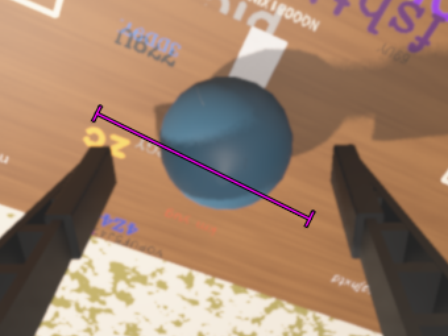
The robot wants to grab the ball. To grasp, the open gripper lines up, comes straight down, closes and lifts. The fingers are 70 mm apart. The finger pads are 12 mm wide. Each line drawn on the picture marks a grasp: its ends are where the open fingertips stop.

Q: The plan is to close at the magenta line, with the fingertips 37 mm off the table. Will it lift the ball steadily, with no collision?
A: No
